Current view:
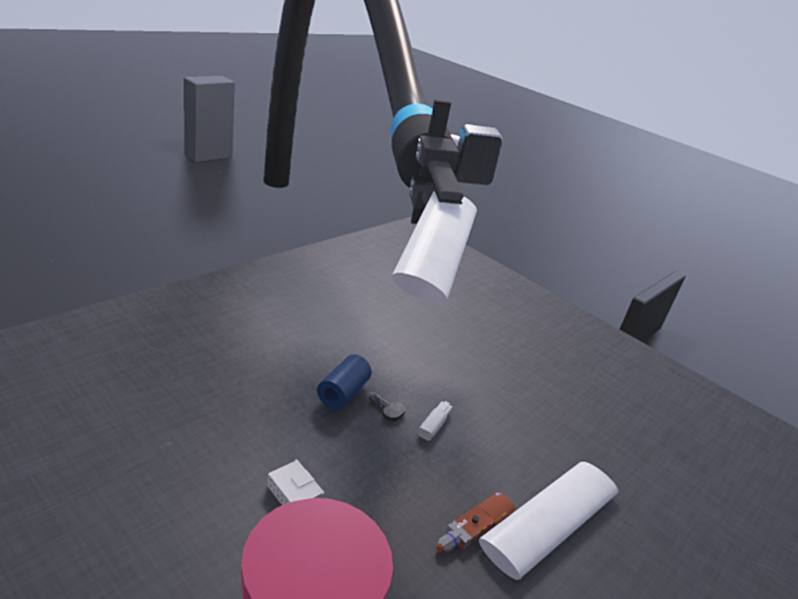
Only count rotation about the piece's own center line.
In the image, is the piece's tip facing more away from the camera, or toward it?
Toward
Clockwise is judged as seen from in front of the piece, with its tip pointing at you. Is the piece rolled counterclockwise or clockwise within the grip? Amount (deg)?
12° clockwise
